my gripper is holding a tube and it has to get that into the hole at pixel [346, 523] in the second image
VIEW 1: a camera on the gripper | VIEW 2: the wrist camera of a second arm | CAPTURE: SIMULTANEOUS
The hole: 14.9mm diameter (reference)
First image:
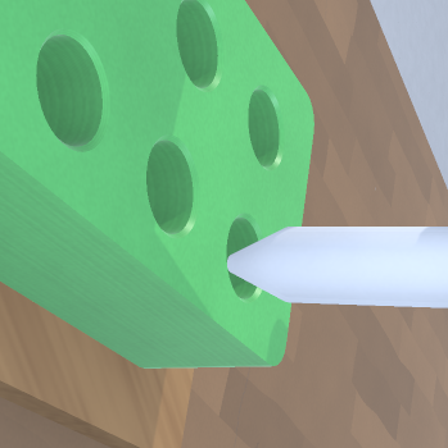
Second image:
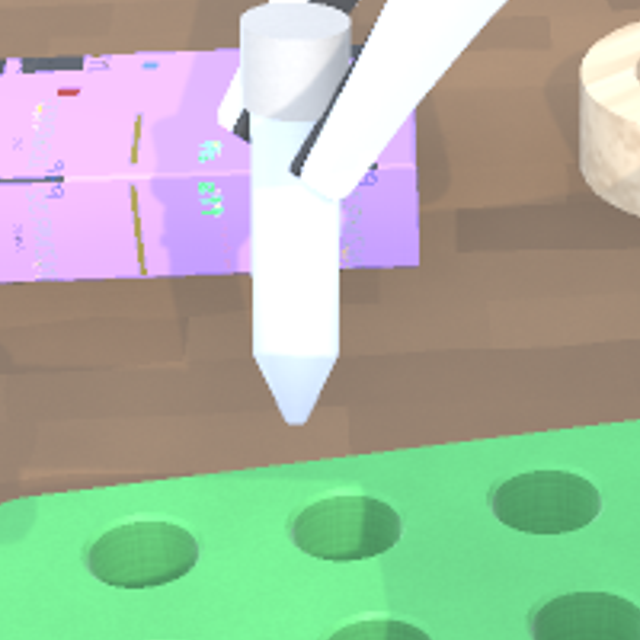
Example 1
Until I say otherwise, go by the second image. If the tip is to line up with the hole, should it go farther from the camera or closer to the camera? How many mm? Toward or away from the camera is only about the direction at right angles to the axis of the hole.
closer, 11.2 mm

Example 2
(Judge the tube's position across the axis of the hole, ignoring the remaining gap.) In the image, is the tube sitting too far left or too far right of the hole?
Left

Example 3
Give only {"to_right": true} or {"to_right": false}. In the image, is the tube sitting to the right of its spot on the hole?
{"to_right": false}

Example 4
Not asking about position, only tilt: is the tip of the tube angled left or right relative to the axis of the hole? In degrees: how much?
left, 4°

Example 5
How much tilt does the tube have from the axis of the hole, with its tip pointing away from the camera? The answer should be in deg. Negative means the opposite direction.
-6

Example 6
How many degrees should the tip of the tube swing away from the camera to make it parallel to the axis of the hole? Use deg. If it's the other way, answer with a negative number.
6

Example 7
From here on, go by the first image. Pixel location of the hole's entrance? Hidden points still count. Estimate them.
(174, 186)

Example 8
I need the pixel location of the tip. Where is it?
(232, 263)

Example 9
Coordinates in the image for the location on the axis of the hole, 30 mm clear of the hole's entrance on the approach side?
(353, 172)

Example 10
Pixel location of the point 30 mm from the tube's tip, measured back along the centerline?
(411, 266)

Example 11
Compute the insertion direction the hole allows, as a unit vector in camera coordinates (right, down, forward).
[-0.95, 0.04, 0.31]

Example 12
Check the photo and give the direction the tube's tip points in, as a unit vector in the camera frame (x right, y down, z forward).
[-0.91, -0.02, 0.41]

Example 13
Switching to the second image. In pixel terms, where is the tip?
(296, 419)

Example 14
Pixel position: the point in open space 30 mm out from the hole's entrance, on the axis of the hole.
(333, 334)

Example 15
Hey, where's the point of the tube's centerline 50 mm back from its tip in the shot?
(295, 63)

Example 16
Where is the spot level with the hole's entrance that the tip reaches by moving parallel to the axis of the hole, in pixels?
(300, 477)

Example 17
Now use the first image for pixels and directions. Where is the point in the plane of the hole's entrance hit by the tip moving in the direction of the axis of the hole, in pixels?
(176, 266)
